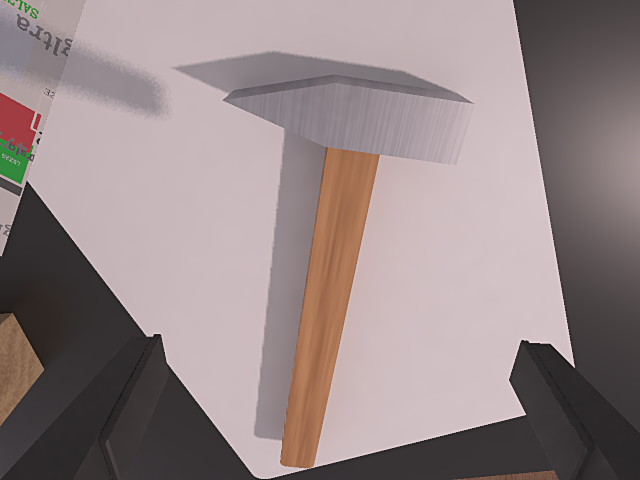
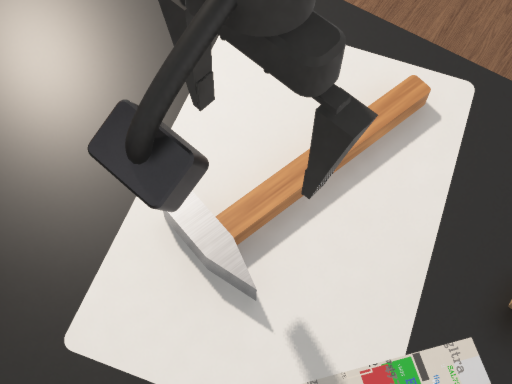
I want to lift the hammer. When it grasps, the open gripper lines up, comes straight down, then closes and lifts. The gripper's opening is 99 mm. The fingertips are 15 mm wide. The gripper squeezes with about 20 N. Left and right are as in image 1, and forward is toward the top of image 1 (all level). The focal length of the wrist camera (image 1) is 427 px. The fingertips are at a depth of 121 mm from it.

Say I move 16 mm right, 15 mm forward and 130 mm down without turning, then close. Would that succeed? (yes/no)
yes

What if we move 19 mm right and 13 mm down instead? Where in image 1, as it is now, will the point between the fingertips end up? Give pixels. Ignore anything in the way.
(400, 326)

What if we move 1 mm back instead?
(339, 360)

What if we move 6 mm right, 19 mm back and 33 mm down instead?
(350, 332)

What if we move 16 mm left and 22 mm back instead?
(286, 410)
